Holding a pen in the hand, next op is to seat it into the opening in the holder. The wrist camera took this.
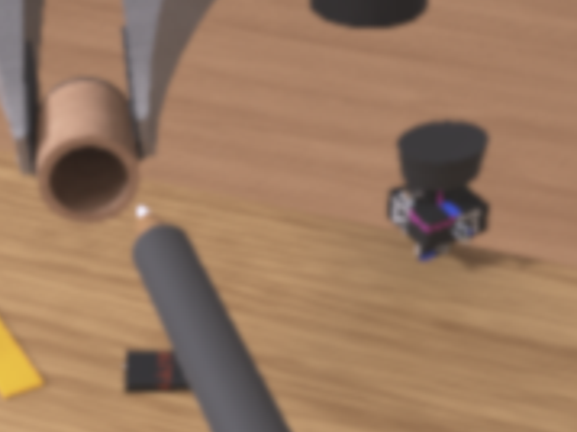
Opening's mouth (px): (88, 180)
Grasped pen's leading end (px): (141, 209)
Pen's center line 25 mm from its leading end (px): (177, 282)
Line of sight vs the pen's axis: 32 degrees
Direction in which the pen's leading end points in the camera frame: [-0.34, -0.44, 0.83]
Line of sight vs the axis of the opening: 30 degrees
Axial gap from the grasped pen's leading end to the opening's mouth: 10.8 mm
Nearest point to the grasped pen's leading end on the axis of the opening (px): (90, 210)
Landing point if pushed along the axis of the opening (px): (138, 179)
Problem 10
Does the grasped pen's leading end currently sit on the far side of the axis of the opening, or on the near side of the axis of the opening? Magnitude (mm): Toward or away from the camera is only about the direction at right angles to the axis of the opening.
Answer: 0.7 mm to the far side
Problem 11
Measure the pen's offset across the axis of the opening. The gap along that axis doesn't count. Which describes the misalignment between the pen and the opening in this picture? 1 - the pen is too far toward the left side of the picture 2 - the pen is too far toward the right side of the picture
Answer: 2
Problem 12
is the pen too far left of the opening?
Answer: no
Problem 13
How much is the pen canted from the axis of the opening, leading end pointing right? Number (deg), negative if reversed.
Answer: -10
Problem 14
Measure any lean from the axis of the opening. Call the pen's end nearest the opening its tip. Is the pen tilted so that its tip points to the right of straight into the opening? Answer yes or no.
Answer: no
